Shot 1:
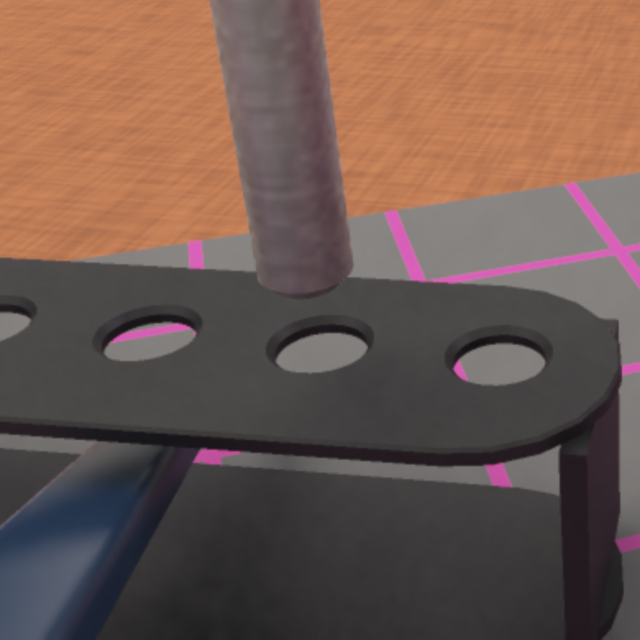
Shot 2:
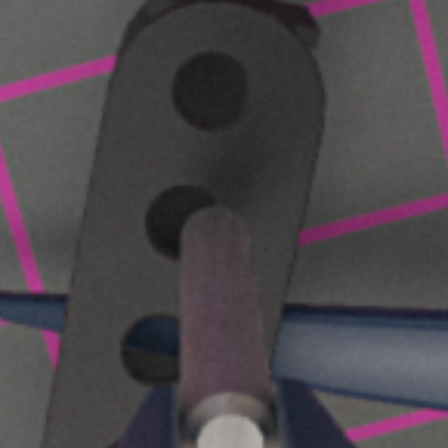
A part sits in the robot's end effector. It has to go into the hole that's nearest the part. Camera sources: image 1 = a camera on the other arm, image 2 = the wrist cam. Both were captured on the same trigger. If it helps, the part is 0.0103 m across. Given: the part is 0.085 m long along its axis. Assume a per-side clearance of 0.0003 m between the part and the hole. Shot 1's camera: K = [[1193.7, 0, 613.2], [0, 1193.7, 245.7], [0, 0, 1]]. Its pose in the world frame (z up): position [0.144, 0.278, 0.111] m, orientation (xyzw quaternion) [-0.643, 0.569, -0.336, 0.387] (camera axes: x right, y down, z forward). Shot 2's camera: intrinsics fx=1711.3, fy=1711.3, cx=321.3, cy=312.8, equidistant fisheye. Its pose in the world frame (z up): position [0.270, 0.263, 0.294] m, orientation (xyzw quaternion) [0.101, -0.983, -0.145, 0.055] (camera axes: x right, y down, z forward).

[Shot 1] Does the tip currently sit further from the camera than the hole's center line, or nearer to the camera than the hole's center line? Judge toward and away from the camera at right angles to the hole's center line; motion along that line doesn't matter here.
nearer
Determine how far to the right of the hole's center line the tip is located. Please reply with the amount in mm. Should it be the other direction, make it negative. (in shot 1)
-0.4
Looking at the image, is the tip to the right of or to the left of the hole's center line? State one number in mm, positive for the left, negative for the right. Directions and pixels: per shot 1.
0.4
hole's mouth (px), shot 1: (320, 342)
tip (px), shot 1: (307, 283)
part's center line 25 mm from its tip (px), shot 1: (275, 66)
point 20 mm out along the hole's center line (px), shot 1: (297, 188)
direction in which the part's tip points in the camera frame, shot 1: [0.01, 0.88, 0.47]
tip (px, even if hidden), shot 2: (214, 237)
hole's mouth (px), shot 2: (184, 223)
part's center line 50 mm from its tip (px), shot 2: (222, 340)
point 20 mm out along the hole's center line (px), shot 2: (184, 257)
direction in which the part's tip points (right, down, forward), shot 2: [-0.08, -0.30, 0.95]
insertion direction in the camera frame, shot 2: [-0.08, -0.30, 0.95]
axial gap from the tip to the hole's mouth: 10.6 mm
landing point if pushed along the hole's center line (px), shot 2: (213, 219)
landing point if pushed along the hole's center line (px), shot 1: (320, 364)
